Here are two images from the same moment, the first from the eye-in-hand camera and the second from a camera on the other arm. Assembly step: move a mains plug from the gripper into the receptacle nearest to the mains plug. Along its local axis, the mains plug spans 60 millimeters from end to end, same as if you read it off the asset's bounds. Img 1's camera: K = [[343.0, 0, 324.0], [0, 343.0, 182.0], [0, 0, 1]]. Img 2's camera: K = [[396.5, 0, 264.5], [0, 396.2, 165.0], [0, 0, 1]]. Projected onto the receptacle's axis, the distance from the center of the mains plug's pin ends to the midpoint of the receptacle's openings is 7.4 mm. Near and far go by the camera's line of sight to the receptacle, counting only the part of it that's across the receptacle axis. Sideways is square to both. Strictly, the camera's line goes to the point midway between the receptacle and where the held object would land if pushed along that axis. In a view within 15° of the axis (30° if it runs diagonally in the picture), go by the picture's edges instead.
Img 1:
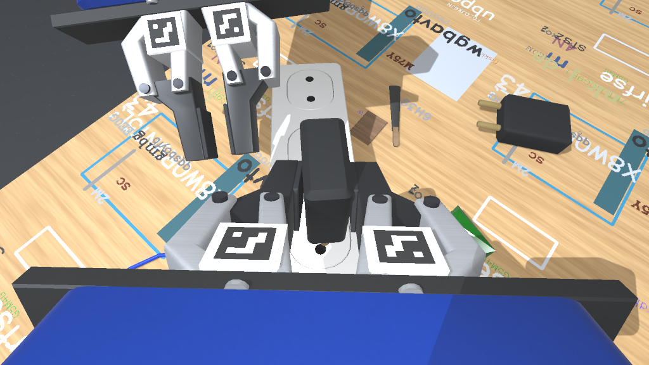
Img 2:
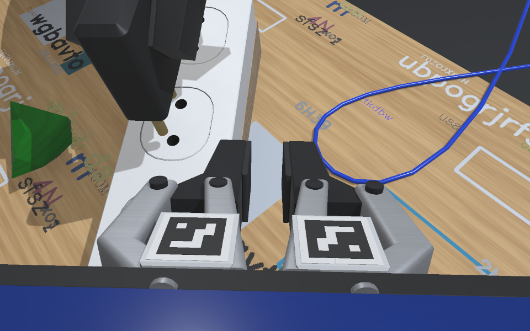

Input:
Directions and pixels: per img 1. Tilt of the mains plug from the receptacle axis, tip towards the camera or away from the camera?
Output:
away
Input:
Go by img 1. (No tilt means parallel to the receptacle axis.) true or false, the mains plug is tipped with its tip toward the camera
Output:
false
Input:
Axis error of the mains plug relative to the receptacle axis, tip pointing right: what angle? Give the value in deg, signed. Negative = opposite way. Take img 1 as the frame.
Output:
-1
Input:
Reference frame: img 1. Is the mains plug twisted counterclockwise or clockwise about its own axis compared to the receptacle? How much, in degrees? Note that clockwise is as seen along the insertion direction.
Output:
1 deg counterclockwise
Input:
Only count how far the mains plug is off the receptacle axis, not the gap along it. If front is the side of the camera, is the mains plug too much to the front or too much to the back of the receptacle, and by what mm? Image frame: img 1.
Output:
Too much to the back, 0.9 mm.
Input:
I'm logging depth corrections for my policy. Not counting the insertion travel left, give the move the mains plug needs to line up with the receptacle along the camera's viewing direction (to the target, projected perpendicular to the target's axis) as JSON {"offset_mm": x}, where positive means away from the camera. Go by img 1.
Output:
{"offset_mm": -0.9}
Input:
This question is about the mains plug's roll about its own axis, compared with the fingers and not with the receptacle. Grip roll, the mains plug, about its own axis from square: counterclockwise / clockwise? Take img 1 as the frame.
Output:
counterclockwise
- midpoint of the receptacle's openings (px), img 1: [319, 231]
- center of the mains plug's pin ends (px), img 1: [323, 223]
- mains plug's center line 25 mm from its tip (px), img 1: [323, 199]
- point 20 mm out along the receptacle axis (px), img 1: [319, 212]
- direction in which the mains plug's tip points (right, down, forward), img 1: [-0.02, 0.50, 0.87]
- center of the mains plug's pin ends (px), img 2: [167, 113]
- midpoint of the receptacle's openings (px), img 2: [177, 121]
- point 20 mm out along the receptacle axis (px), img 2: [163, 94]
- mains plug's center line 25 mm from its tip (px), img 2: [148, 72]
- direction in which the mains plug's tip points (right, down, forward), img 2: [0.07, 0.49, 0.87]
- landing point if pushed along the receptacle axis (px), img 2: [172, 123]
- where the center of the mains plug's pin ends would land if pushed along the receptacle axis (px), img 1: [323, 229]
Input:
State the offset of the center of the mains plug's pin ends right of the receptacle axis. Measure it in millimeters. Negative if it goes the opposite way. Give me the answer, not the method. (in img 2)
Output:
-2.0
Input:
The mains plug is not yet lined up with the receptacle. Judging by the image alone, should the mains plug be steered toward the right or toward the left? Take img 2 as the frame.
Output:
Toward the right
